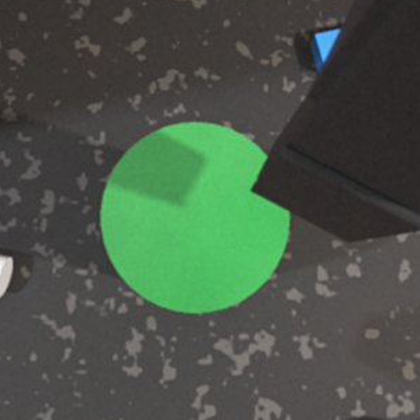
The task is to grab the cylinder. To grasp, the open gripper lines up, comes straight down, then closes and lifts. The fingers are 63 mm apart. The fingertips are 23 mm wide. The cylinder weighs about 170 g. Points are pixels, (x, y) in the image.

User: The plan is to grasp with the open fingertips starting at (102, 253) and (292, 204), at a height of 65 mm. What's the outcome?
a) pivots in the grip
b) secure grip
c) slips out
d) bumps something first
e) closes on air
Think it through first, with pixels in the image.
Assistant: Way in: clear.
The fingers overlap it by 34 mm from their tips.
Width at the pads: 49 mm
Once gripped, the pads press on it head-on.
Weight: about 170 g
Center of mass: (193, 226), 2 mm horizontally from the middle of where it's gripped
The pads can hold that.
Answer: b
